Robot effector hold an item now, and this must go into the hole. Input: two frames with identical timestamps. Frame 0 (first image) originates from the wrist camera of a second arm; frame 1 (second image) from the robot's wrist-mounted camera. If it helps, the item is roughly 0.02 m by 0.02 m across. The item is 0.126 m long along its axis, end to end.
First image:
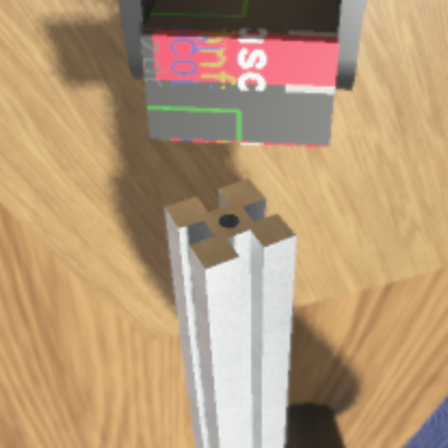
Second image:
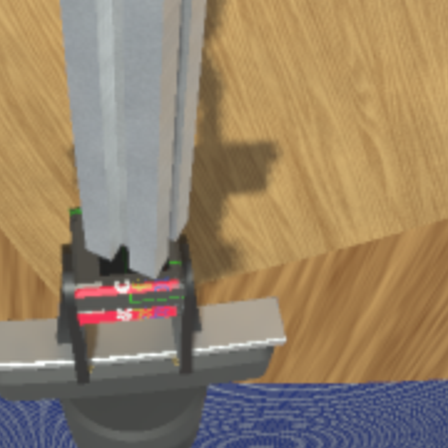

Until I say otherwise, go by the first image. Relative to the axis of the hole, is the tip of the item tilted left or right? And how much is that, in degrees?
0.0°
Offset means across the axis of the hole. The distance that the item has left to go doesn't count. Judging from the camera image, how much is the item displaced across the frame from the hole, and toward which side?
1.9 mm toward the left
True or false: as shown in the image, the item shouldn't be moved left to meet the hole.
True
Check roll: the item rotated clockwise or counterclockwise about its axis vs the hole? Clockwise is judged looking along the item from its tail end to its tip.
Clockwise
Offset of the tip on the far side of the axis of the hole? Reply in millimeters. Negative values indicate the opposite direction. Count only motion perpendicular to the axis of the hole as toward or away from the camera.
-9.9
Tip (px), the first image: [228, 221]
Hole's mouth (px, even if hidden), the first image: [236, 98]
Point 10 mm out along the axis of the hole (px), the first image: [236, 140]
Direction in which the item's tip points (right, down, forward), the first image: [0.05, -0.79, -0.61]
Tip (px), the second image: [137, 234]
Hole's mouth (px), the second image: [131, 243]
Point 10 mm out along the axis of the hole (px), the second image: [131, 226]
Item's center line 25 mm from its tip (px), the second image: [136, 184]
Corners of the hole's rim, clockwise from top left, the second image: [94, 216], [161, 211], [170, 270], [99, 276]
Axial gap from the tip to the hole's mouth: 23.1 mm
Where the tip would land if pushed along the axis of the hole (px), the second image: [138, 272]
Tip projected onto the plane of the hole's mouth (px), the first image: [226, 128]
